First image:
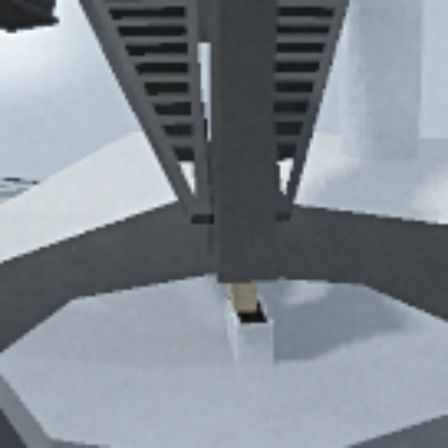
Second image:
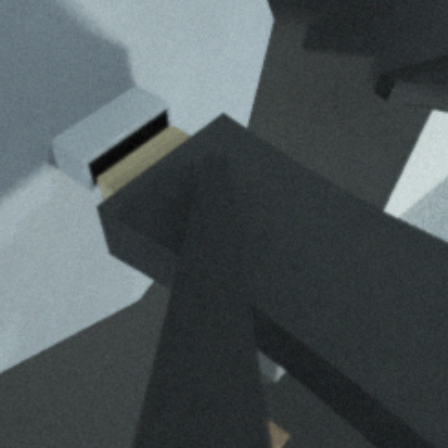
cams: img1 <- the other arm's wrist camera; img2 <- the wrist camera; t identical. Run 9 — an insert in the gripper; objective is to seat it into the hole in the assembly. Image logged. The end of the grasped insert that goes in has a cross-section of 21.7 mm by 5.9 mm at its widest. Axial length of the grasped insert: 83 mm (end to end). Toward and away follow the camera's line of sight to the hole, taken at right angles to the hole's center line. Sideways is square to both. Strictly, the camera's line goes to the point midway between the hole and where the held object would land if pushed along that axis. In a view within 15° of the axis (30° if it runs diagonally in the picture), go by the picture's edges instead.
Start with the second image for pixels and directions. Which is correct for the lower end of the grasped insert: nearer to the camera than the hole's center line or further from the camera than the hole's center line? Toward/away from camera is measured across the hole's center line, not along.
Further
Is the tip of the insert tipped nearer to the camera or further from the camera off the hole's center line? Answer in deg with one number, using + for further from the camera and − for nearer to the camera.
0
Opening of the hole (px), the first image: (248, 308)
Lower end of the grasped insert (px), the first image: (240, 297)
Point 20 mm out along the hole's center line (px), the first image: (247, 230)
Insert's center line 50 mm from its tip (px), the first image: (239, 96)
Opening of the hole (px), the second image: (131, 146)
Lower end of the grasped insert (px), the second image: (136, 161)
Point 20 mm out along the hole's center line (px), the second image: (200, 189)
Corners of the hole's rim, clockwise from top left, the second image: (87, 163), (166, 108), (170, 131), (93, 186)
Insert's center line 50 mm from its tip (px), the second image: (336, 287)
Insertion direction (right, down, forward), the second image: [-0.74, -0.43, 0.51]
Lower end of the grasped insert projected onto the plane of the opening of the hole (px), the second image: (128, 155)
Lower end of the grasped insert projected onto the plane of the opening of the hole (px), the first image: (240, 307)
